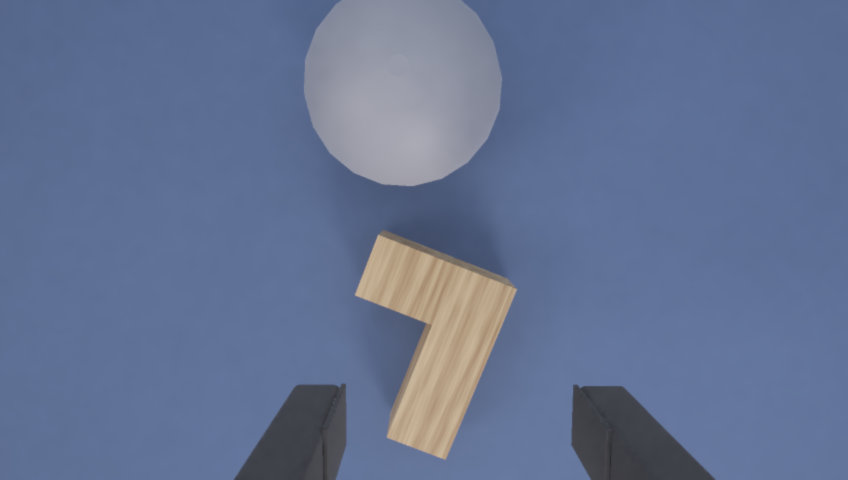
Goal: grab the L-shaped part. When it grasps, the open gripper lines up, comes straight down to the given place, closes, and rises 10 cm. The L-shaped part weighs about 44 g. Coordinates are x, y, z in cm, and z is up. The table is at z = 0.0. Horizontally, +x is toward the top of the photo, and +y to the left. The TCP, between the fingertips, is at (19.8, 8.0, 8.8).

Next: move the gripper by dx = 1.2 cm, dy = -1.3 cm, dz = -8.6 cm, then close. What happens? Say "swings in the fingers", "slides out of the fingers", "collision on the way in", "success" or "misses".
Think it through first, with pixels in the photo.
Open fingertips: (402, 306) and (547, 307)
Their height above the table: 0.2 cm
Way in: a finger hits the L-shaped part at (399, 312).
Answer: collision on the way in
